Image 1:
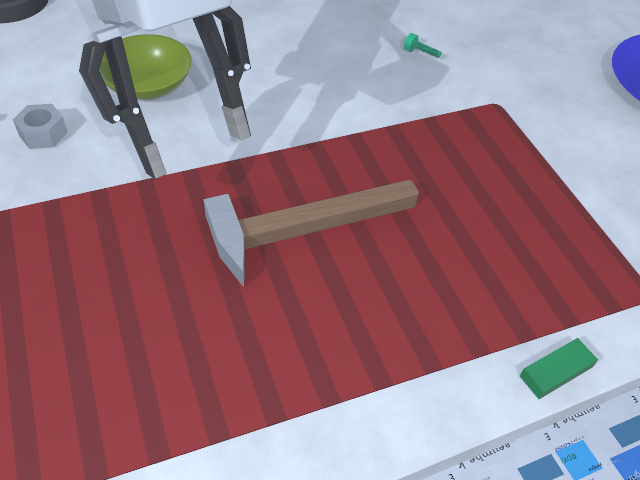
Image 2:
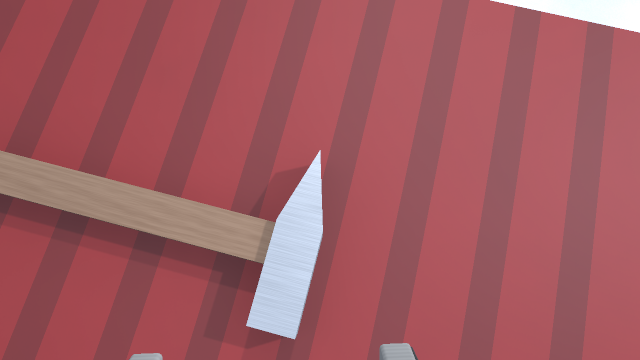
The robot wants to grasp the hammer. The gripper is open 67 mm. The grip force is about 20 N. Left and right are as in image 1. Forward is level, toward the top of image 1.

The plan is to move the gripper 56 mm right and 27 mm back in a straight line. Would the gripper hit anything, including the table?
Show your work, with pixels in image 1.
Path of the gripper's tip: [199, 154] to [268, 180]
Height above the table: 66 mm to 66 mm
Nothing is in the way.
Answer: No
